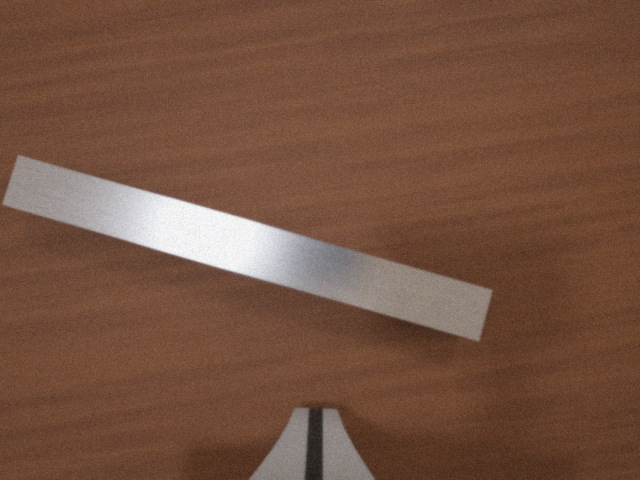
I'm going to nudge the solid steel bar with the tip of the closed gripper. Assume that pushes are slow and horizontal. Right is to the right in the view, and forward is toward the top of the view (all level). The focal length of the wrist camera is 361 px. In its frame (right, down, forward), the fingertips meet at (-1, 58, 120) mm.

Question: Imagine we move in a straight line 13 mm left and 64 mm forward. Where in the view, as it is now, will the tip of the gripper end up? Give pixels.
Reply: (276, 221)

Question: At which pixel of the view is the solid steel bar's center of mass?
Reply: (250, 247)

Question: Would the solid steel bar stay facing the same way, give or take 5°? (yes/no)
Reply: no
